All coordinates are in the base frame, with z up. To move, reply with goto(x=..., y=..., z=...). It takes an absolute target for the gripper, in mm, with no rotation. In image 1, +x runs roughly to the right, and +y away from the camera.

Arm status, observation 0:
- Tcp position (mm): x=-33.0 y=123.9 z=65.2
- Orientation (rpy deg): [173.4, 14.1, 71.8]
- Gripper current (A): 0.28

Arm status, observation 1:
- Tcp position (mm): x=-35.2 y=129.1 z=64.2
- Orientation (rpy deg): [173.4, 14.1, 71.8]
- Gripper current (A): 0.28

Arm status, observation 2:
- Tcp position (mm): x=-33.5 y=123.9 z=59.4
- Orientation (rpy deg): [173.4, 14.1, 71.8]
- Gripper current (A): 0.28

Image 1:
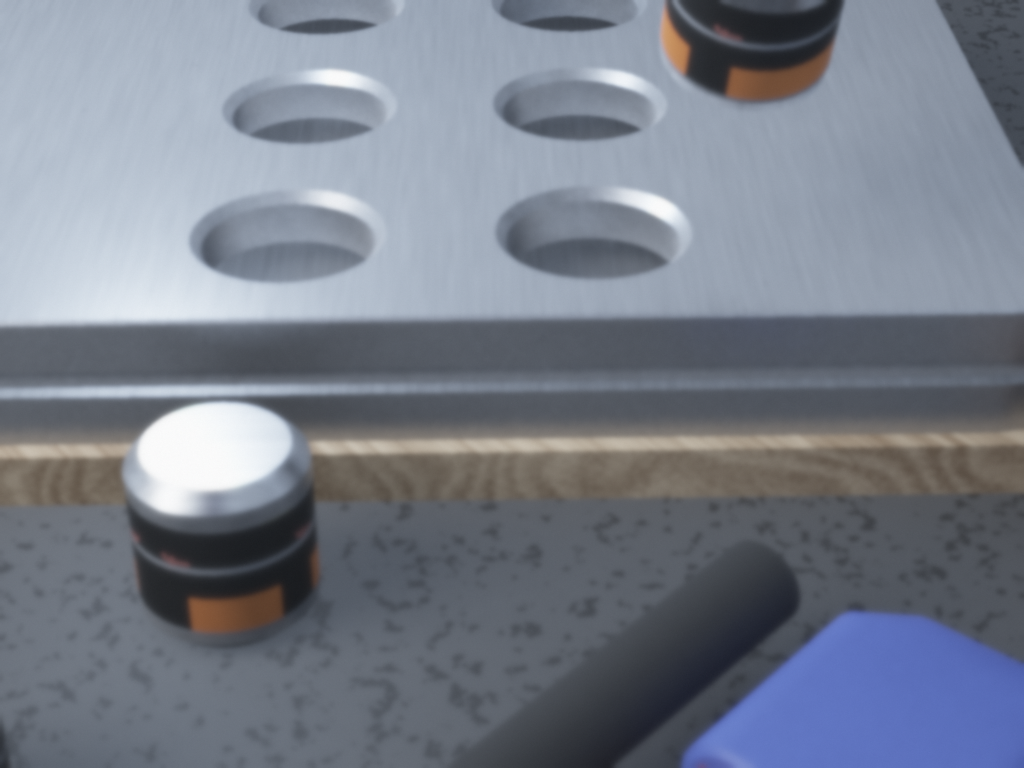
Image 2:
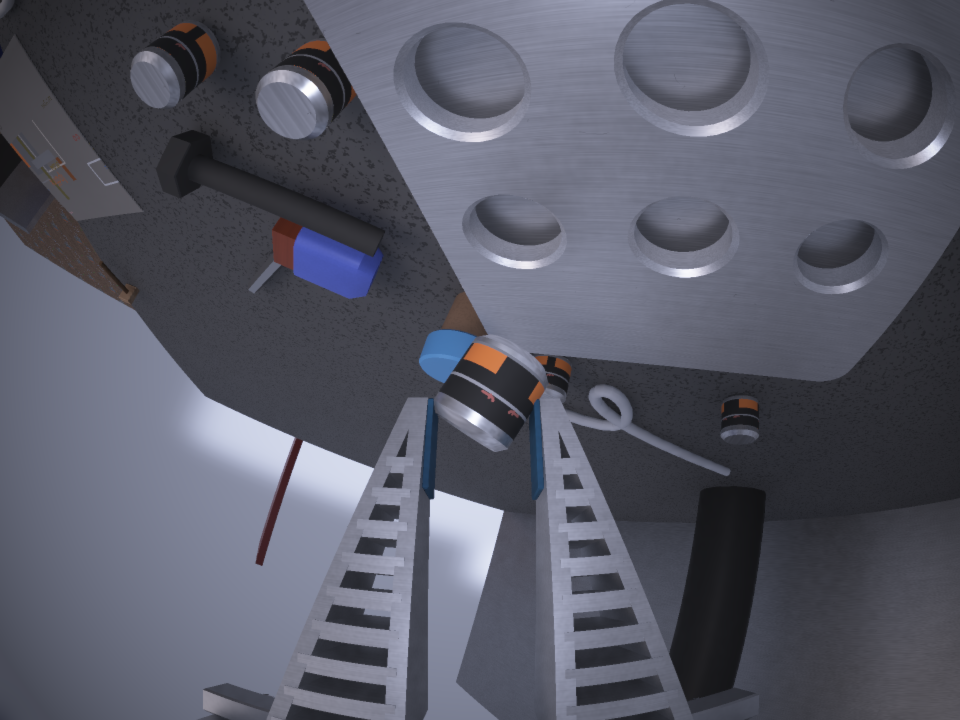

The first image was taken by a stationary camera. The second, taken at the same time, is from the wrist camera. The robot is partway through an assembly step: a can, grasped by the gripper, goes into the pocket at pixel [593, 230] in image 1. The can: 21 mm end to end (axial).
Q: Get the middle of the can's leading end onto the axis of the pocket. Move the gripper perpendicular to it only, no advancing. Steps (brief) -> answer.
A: Now at x=-33.5 y=123.9 z=59.4
Move by x=-17.5 y=-0.9 z=0.0
x: -33.5 - 17.5 = -51.0
y: 123.9 - 0.9 = 123.0
z: 59.4 + 0.0 = 59.4
So: goto(x=-51.0, y=123.0, z=59.4)

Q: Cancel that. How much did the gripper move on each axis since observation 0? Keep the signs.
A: x=-0.5 y=0.0 z=-5.8
